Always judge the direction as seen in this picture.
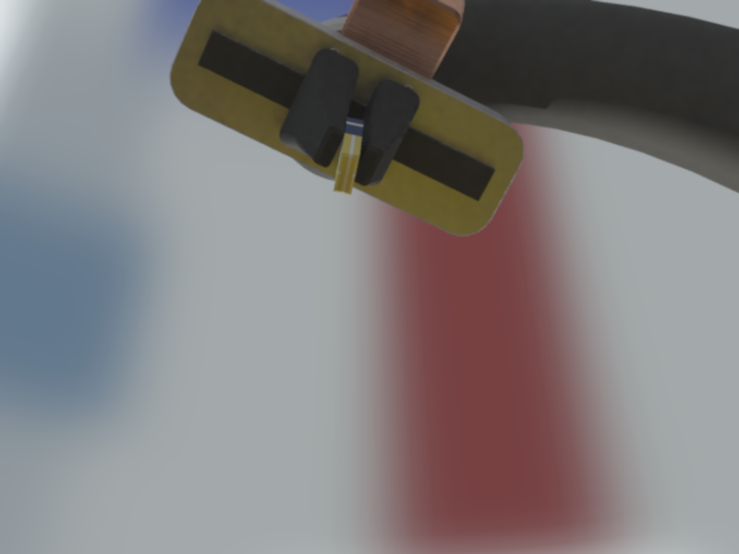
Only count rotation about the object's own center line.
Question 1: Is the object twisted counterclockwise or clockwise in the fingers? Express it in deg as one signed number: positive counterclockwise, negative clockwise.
13.9

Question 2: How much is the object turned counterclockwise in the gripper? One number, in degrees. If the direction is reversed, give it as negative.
13.9
